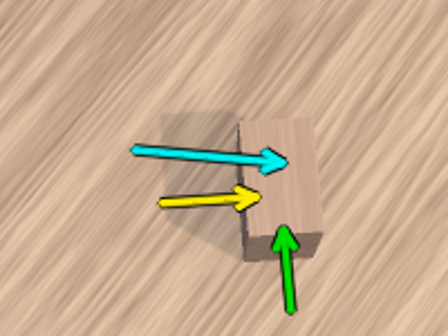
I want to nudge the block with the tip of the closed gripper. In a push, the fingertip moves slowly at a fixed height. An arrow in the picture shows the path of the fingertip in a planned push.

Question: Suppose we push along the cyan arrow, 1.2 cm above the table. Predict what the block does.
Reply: It slides, and turns clockwise by about 65° (seen from above).
